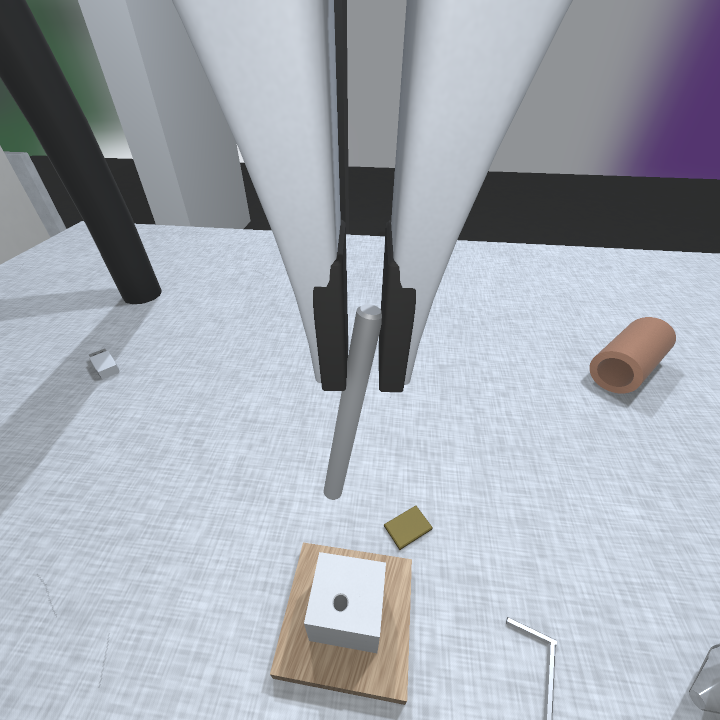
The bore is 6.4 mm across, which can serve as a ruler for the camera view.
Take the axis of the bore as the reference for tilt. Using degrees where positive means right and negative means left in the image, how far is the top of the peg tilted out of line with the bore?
9°
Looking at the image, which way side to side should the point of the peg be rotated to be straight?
Right
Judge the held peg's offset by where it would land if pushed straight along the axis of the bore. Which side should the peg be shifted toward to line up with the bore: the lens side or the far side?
the lens side
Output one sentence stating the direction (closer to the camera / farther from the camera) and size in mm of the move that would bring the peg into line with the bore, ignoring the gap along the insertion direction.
Move it 6.8 mm closer to the camera.
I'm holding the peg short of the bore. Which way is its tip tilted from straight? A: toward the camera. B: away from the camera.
A
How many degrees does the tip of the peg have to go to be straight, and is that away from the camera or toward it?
3°, away from the camera
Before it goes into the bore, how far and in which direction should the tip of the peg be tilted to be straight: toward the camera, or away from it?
3° away from the camera
